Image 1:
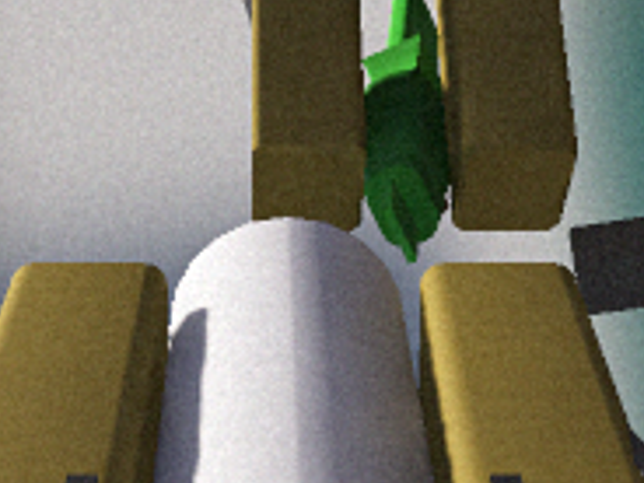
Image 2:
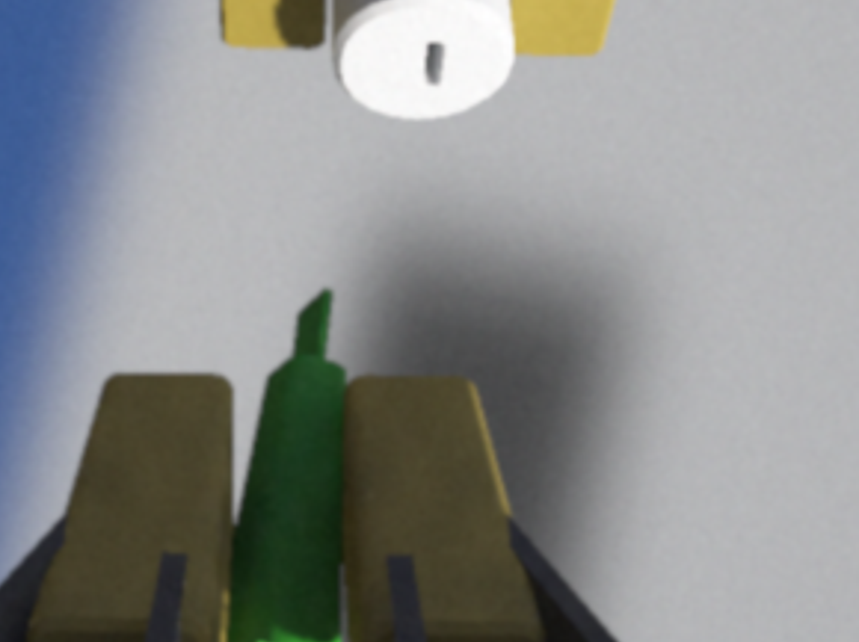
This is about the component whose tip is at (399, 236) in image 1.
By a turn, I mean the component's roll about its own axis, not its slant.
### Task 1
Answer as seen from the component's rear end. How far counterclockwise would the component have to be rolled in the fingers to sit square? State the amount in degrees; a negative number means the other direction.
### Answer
26
